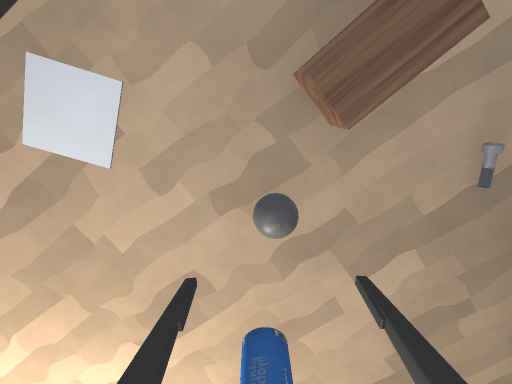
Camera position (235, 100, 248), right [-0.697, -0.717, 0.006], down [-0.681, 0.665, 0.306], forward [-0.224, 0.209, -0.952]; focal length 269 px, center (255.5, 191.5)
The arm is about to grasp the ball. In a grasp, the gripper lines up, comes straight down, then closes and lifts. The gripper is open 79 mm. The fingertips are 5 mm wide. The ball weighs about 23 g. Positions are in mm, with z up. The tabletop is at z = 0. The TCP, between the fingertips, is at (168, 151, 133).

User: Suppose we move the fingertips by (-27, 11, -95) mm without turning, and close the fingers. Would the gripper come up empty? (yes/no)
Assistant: yes
